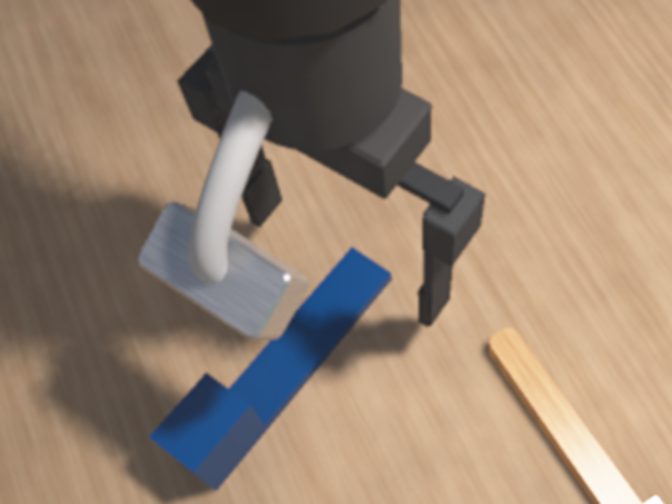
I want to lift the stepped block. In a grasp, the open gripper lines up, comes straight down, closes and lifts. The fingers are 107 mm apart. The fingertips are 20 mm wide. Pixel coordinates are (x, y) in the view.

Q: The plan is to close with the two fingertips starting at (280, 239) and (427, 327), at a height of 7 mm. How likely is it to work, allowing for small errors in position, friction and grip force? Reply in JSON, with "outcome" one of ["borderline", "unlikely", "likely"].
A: {"outcome": "borderline"}
